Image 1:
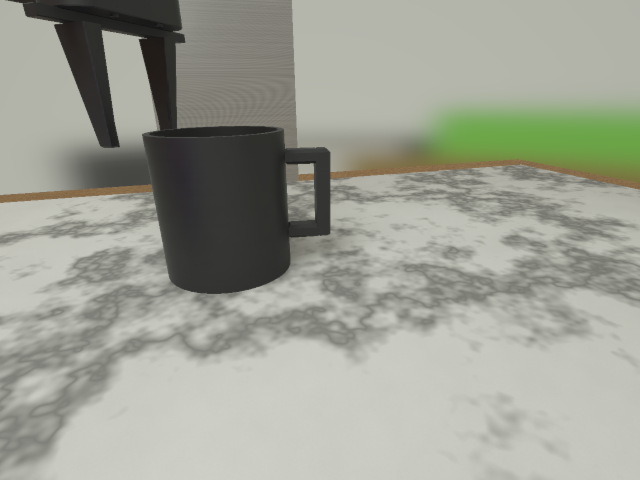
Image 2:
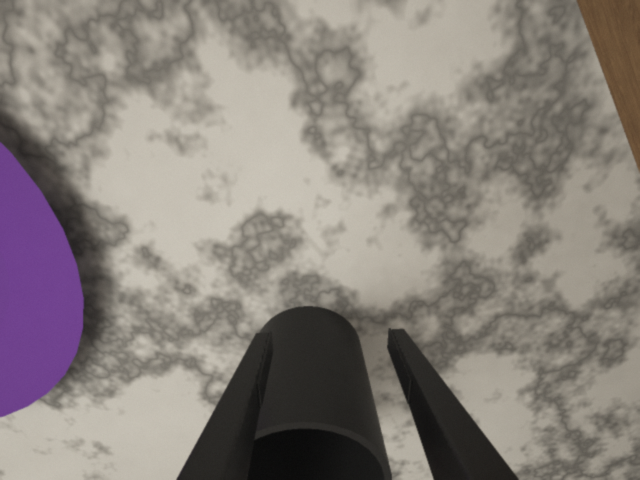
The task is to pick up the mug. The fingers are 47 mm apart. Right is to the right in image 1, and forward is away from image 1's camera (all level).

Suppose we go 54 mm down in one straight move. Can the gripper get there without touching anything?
Yes
